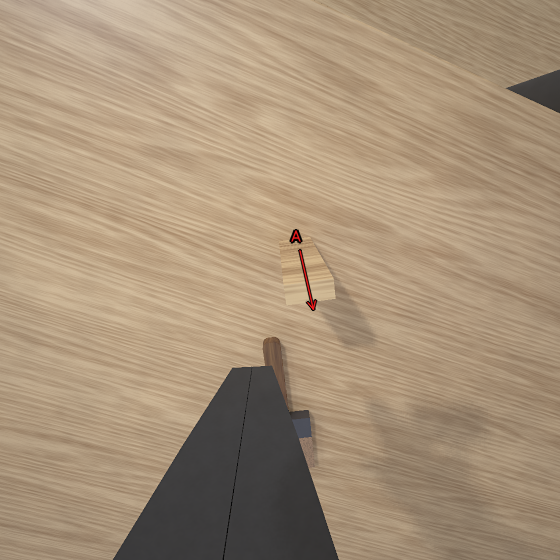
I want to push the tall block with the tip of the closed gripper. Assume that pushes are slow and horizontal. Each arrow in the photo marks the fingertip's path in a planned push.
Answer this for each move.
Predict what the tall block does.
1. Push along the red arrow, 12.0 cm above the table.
It starts to tip over.
